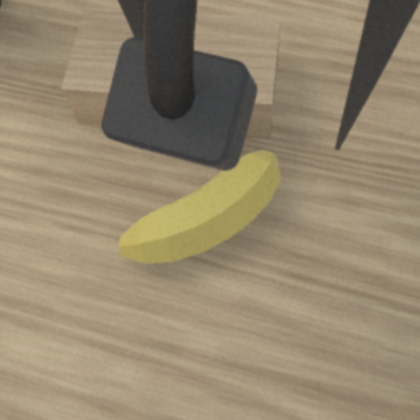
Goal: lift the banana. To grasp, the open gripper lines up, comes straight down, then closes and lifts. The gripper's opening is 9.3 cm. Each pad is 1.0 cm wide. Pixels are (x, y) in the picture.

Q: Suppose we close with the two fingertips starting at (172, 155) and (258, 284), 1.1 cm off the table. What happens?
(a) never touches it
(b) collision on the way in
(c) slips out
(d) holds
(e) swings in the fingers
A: d
